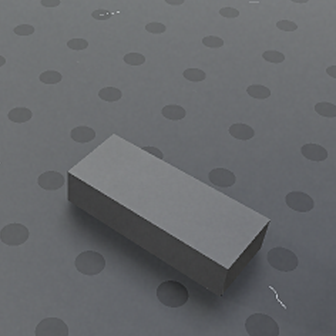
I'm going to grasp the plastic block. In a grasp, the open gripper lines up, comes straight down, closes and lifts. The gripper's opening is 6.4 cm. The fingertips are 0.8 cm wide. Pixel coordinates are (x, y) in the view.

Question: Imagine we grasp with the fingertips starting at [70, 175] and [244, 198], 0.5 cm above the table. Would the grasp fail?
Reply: Yes.
